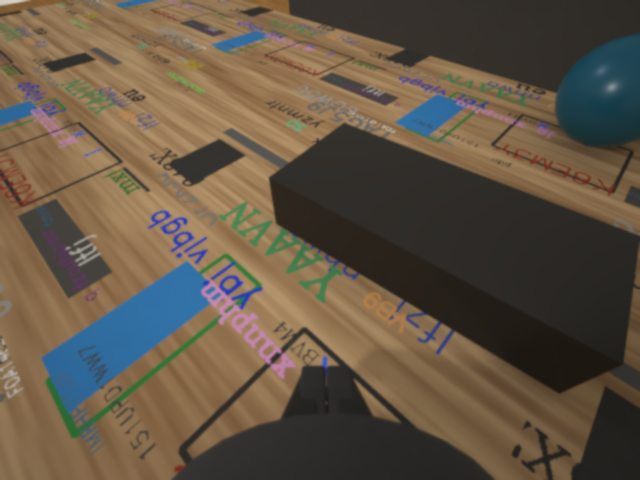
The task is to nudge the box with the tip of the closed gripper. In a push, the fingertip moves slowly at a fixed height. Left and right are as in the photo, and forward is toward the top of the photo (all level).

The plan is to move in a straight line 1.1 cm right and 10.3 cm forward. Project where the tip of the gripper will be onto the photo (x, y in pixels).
(343, 182)

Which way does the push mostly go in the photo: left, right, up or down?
up

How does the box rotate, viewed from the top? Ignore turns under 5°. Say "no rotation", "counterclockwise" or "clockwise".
clockwise
